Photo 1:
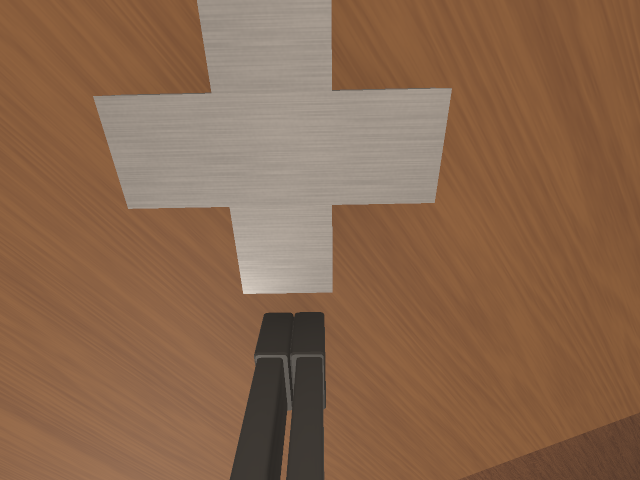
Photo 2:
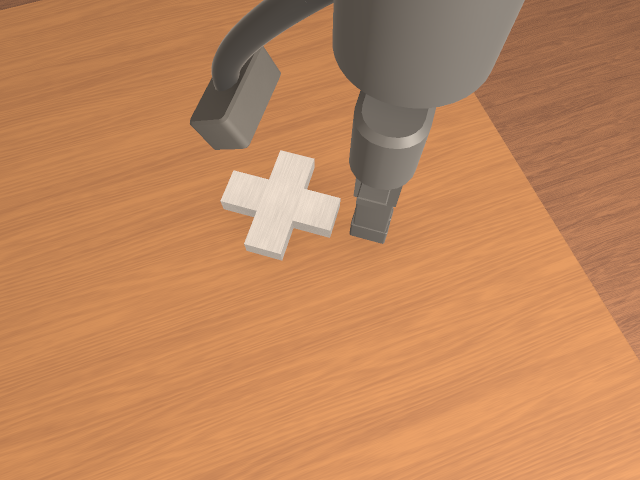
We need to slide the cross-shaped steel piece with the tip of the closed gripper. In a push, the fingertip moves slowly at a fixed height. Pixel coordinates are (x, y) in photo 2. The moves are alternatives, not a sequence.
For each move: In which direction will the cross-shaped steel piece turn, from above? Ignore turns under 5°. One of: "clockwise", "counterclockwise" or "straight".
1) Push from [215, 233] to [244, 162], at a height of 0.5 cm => clockwise
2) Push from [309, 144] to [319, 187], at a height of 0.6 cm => clockwise
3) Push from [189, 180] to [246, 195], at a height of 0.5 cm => straight
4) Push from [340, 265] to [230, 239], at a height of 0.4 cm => clockwise
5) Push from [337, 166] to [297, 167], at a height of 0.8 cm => counterclockwise
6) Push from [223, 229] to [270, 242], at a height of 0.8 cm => counterclockwise
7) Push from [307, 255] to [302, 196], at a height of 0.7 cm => counterclockwise
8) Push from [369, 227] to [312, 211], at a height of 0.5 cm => straight
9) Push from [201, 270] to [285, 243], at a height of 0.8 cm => counterclockwise
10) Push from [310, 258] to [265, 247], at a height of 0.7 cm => clockwise
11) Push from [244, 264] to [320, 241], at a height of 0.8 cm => counterclockwise
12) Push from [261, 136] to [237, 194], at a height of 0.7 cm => counterclockwise
